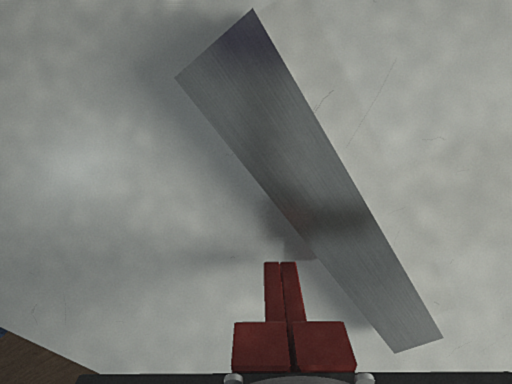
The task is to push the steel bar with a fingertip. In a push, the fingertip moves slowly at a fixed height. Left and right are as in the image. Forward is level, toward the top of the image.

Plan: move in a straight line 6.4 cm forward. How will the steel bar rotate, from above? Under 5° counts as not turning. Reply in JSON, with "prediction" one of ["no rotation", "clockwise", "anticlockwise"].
{"prediction": "clockwise"}

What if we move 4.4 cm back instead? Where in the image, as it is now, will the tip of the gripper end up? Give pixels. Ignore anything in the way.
(275, 326)

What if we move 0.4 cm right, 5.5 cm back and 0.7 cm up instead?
(283, 349)
